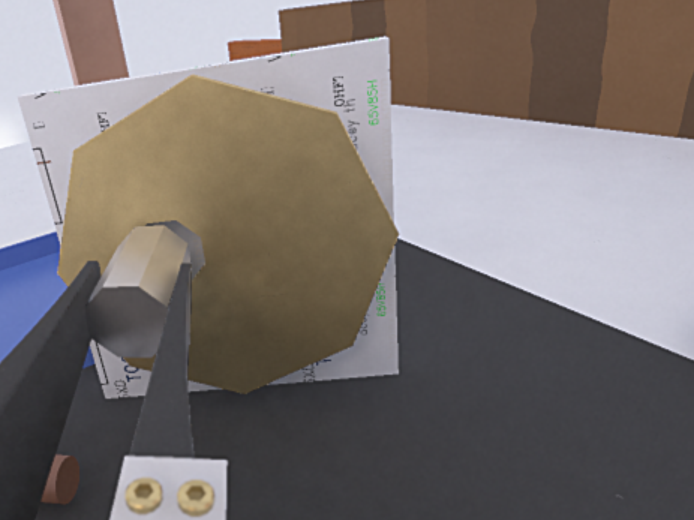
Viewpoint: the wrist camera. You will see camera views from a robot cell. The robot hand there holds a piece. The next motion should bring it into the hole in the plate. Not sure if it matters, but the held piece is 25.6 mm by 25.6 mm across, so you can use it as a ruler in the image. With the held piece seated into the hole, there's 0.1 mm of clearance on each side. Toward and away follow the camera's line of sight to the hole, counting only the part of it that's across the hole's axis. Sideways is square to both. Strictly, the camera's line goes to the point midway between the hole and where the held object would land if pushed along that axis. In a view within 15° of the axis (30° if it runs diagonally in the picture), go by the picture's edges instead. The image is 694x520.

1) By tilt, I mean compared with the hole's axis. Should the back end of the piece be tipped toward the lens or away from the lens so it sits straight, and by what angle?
Toward the lens, 4.5°
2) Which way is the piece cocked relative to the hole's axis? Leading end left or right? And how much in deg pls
right, 0.4°
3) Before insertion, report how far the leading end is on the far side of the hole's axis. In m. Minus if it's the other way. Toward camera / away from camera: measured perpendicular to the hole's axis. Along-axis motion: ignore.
0.0024
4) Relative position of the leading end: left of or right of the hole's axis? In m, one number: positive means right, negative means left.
-0.0039
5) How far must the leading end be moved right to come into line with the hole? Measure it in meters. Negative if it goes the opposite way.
0.0039
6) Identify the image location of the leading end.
(155, 258)
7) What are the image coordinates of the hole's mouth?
(168, 255)
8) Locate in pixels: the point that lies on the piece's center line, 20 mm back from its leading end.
(143, 286)
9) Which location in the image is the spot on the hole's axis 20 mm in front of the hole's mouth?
(159, 279)
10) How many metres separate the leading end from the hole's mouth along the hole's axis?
0.0014 m
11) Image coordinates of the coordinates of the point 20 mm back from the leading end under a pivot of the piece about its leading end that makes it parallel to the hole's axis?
(144, 283)
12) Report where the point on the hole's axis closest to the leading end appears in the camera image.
(167, 256)
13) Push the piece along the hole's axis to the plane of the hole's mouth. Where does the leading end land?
(155, 256)
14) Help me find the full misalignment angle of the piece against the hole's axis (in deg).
4.5°
